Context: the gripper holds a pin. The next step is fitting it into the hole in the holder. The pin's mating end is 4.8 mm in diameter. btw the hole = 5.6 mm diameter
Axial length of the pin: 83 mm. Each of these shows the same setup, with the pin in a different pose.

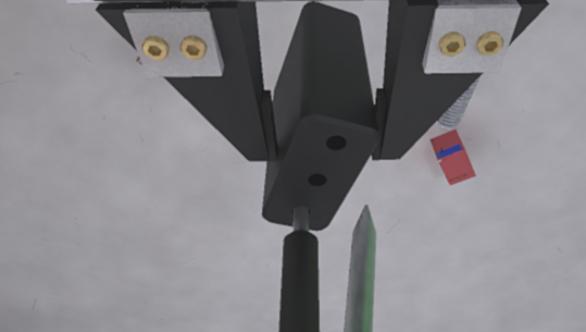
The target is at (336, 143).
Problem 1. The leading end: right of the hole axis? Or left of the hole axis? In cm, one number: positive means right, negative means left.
0.58
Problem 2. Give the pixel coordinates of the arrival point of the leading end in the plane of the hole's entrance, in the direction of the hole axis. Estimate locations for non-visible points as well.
(356, 119)

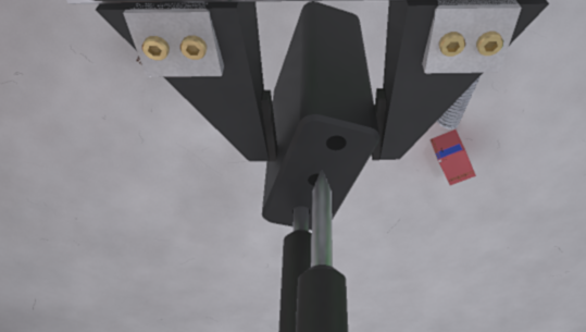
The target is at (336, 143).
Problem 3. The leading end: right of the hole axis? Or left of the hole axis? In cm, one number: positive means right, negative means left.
-0.41
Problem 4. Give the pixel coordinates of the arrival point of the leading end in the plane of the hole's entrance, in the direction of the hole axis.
(321, 153)

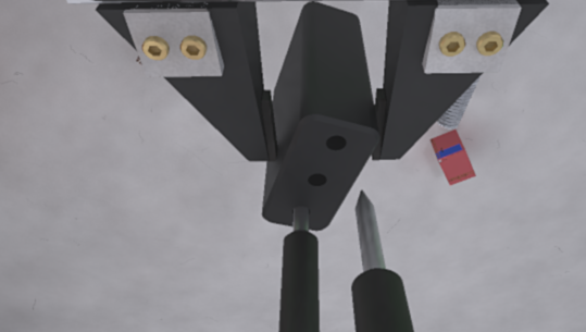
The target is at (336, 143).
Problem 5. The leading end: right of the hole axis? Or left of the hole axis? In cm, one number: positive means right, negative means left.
0.56
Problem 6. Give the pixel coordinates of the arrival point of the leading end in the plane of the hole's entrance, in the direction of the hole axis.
(358, 157)

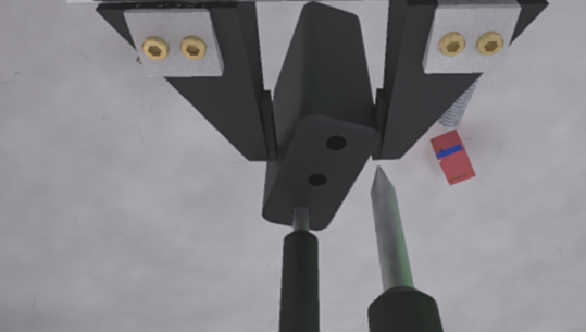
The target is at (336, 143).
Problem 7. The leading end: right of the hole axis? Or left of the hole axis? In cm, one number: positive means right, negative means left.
0.92
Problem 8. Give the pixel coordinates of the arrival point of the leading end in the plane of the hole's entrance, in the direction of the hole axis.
(366, 91)

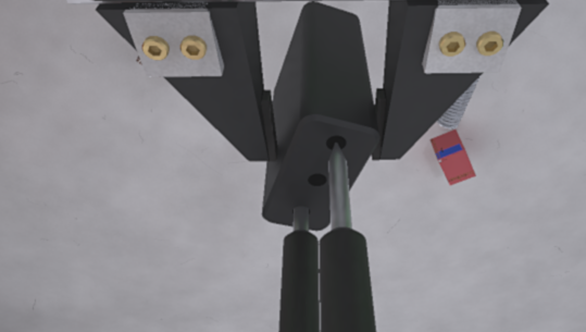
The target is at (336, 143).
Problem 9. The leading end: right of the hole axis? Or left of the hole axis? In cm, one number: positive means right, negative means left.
0.00
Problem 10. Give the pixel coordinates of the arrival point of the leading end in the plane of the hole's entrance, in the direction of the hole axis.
(336, 143)

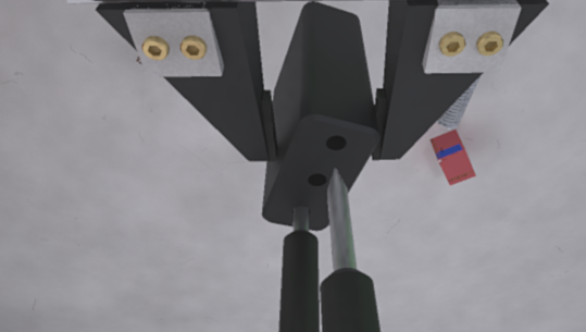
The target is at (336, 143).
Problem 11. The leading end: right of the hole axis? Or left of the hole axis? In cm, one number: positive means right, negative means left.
-0.07
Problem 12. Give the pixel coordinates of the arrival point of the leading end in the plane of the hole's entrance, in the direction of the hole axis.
(333, 135)
